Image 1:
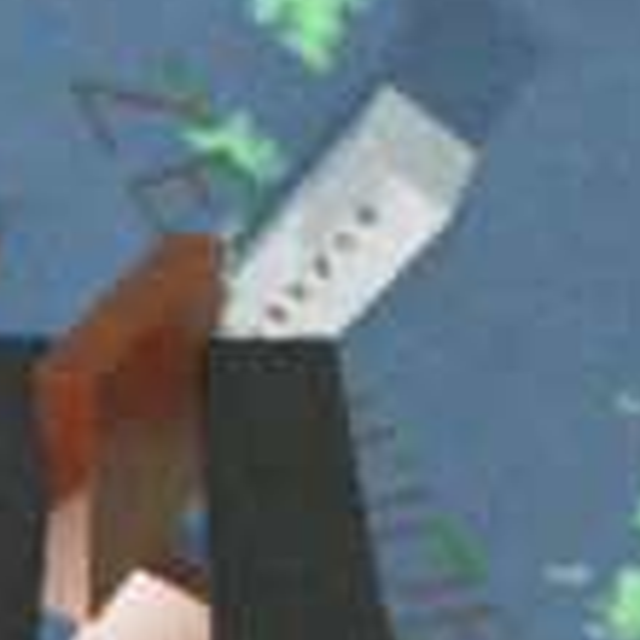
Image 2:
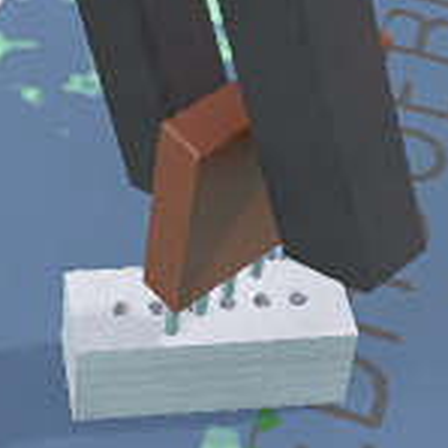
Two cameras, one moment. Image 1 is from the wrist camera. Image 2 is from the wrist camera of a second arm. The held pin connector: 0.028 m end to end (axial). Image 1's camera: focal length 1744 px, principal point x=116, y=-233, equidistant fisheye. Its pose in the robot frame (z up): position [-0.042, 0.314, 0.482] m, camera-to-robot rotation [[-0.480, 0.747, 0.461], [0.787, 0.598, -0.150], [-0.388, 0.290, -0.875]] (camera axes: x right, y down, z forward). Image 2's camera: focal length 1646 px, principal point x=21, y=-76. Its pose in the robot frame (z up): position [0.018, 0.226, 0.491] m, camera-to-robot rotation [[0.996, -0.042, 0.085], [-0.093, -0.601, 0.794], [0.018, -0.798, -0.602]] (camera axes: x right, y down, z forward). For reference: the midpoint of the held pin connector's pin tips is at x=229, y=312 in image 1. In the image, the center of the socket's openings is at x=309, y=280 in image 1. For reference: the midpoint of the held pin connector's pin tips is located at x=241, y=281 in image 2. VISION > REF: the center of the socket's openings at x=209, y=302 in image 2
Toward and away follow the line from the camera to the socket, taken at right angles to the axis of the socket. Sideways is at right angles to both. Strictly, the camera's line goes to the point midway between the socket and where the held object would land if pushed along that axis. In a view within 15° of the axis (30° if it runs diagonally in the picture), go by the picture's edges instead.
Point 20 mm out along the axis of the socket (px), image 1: x=229, y=420
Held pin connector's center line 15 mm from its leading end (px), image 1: x=147, y=408
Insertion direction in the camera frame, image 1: [0.39, -0.29, 0.87]
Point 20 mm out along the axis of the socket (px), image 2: x=228, y=156
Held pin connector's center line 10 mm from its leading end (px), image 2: x=254, y=214
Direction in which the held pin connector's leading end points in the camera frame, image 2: [-0.02, 0.74, 0.67]
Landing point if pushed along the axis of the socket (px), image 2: x=233, y=335
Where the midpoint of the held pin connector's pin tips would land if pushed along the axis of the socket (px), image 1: x=260, y=262
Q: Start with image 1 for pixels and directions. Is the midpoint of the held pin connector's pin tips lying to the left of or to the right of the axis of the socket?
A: Left
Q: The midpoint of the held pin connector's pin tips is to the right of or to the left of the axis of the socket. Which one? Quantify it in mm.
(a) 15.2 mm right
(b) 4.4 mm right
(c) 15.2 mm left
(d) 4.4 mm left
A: d
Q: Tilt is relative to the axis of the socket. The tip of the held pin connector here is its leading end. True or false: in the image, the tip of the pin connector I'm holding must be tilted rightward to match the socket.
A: False
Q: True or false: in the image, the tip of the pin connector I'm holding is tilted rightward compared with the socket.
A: True
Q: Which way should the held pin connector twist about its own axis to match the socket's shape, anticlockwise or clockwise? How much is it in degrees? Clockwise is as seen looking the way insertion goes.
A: 32° clockwise
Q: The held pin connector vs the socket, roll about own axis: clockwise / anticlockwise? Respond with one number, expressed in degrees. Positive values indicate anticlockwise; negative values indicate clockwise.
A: +32
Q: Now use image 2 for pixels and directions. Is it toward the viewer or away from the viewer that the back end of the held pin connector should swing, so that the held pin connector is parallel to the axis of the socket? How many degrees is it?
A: 5° away
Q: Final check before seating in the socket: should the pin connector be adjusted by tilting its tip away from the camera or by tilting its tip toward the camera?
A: It should be adjusted by tilting its tip 5° toward the camera.
